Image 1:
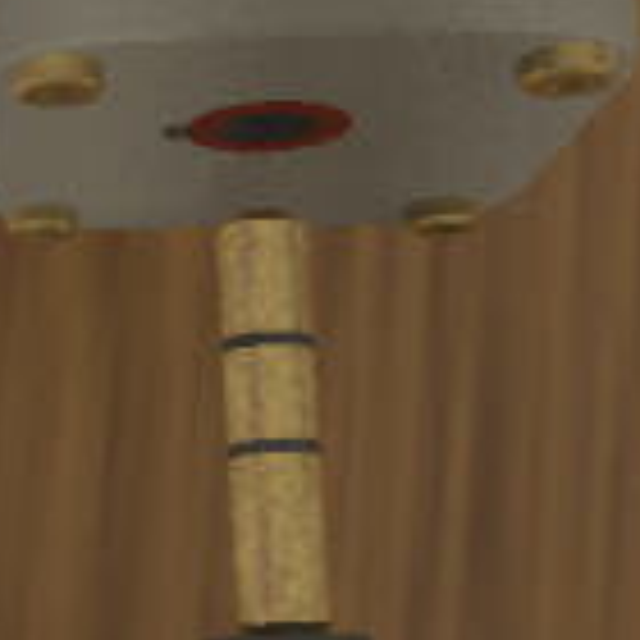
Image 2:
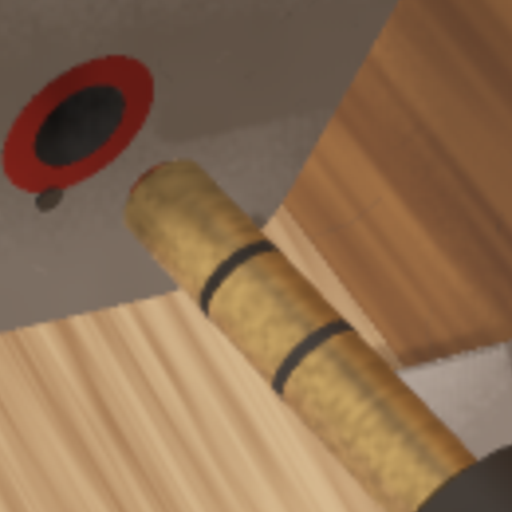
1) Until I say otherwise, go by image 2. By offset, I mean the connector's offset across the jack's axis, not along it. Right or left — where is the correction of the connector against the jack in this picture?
Left
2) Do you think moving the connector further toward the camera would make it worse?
No
